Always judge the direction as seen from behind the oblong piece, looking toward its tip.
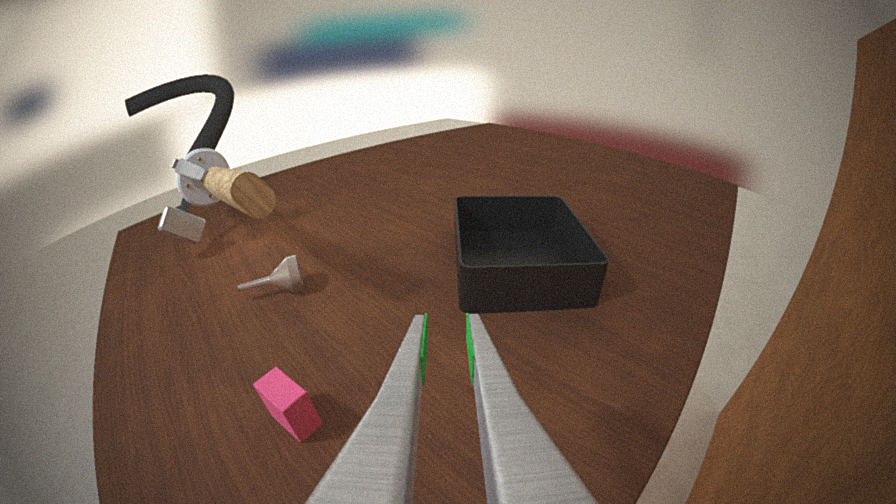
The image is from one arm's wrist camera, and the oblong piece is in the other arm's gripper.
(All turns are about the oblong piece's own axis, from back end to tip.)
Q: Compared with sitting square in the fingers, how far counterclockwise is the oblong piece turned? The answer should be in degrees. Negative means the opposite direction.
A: +15
